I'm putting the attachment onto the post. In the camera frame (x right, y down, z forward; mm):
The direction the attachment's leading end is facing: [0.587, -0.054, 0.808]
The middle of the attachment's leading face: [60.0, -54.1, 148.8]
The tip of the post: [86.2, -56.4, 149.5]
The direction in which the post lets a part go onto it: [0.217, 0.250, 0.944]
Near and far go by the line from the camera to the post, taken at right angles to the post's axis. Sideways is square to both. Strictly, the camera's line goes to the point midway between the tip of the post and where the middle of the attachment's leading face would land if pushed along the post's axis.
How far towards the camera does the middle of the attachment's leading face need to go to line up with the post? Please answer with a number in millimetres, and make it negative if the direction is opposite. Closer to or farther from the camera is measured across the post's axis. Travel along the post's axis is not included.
-13

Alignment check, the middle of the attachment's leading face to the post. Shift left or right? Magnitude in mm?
right, 22 mm

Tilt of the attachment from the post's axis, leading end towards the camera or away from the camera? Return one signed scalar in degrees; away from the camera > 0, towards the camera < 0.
25

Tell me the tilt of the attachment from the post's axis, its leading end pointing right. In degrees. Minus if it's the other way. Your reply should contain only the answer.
15
